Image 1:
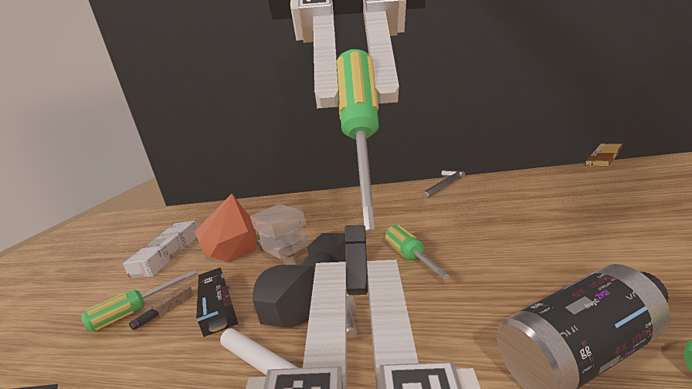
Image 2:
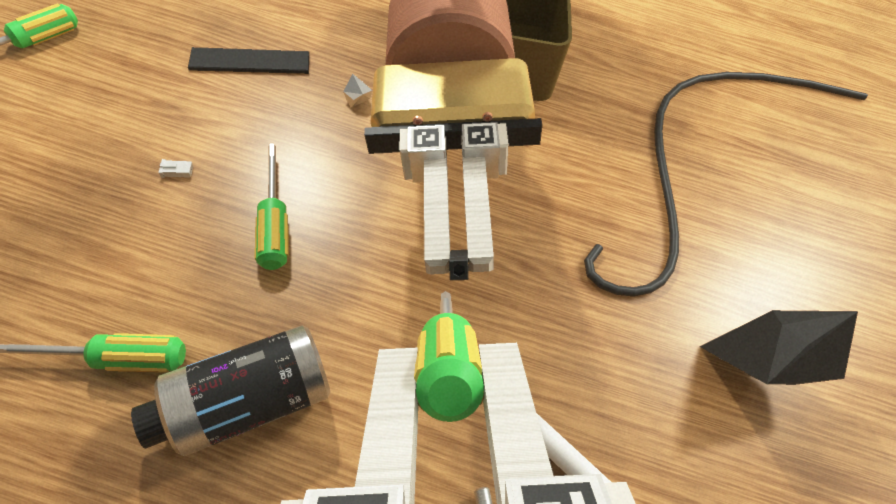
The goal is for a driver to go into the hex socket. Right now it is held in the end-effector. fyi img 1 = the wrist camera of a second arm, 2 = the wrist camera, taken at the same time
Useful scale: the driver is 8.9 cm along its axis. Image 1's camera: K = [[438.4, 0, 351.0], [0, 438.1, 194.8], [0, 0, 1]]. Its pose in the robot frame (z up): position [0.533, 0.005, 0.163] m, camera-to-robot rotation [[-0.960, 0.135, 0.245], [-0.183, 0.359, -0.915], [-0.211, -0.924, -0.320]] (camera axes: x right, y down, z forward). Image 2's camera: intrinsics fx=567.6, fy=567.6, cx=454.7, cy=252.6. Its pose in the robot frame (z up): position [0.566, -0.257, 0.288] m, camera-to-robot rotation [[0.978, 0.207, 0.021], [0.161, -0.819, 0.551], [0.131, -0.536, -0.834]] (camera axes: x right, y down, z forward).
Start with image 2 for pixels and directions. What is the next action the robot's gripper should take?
Tilt the driver's back end 3° left, pivoting on its tip. Turn it 3° counterclockwise, as seen from its back end. Shift the driver 5.1 mm right and 10.0 mm toward the top of the picture. Then slide it straight in.
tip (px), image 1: x=369, y=231
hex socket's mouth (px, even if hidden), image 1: x=355, y=228
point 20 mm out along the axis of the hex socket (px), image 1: x=353, y=180
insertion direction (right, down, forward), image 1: [0.03, 0.92, -0.40]
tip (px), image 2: x=445, y=296
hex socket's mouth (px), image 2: x=458, y=270
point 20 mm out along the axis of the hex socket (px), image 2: x=458, y=282
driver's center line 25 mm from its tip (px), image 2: x=446, y=315
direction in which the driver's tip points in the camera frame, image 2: [-0.03, -0.19, 0.98]
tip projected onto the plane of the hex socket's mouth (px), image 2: x=445, y=295
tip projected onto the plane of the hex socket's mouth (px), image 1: x=369, y=236
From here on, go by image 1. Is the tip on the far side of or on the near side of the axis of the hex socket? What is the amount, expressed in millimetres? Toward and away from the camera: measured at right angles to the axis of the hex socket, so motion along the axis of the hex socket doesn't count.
far side, 9.8 mm
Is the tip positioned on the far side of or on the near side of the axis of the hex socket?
far side
